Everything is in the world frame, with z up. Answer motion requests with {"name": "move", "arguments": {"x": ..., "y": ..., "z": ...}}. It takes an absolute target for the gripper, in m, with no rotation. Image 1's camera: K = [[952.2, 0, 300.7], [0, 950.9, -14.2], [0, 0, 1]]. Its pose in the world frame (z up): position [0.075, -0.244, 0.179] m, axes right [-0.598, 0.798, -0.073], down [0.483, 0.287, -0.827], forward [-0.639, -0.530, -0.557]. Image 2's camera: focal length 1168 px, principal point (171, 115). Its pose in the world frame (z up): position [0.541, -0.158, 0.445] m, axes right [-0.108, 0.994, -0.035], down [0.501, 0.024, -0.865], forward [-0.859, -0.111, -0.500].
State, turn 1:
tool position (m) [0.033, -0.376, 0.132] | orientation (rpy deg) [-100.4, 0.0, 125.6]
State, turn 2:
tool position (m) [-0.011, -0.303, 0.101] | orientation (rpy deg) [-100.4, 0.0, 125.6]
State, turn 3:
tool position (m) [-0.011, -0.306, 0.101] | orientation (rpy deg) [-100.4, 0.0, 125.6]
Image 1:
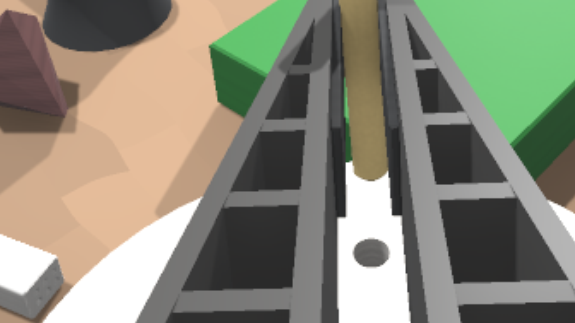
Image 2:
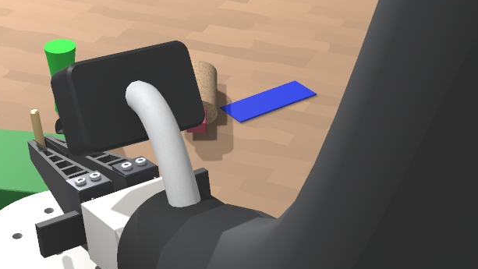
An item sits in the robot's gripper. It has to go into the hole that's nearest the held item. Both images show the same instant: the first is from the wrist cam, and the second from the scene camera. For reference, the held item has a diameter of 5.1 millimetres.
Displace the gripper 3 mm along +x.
{"name": "move", "arguments": {"x": -0.008, "y": -0.306, "z": 0.101}}
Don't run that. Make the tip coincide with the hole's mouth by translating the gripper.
{"name": "move", "arguments": {"x": -0.013, "y": -0.308, "z": 0.081}}
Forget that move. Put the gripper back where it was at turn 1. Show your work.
Now at [-0.011, -0.306, 0.101]
Move by [0.044, -0.070, 0.031]
x: -0.011 + 0.044 = 0.033
y: -0.306 - 0.070 = -0.376
z: 0.101 + 0.031 = 0.132
=> {"name": "move", "arguments": {"x": 0.033, "y": -0.376, "z": 0.132}}
